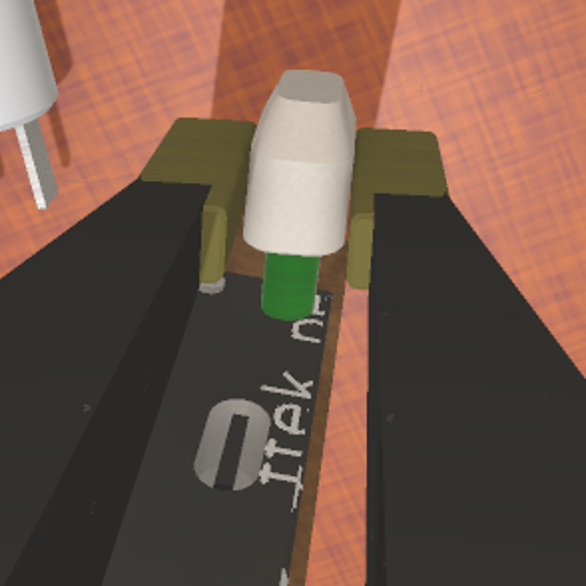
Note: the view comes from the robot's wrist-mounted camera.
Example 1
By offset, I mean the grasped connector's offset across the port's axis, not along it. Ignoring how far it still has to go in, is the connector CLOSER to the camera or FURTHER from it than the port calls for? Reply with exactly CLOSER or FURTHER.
FURTHER
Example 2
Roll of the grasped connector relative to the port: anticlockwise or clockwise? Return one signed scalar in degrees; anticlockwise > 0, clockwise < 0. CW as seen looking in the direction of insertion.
2
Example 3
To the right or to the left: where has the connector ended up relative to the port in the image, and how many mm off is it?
To the right, 3 mm
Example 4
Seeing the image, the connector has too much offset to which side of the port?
The right
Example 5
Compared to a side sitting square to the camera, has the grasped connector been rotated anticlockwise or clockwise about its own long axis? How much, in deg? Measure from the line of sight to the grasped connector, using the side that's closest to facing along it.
clockwise, 2°
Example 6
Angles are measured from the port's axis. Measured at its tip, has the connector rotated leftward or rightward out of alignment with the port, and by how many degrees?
Rightward, 6°
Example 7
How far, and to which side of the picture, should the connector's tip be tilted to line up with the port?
6° to the left
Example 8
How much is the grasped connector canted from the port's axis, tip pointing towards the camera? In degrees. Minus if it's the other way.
3
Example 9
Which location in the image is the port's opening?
(233, 442)
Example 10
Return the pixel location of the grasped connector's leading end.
(290, 291)
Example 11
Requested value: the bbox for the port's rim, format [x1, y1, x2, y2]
[194, 399, 269, 490]
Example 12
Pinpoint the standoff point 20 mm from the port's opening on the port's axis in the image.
(265, 293)
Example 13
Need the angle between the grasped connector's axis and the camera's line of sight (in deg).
62°
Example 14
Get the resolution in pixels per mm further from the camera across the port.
6.0
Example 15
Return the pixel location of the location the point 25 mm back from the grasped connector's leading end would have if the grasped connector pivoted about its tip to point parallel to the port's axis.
(328, 116)
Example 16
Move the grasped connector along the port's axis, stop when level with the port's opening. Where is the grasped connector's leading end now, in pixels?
(274, 361)
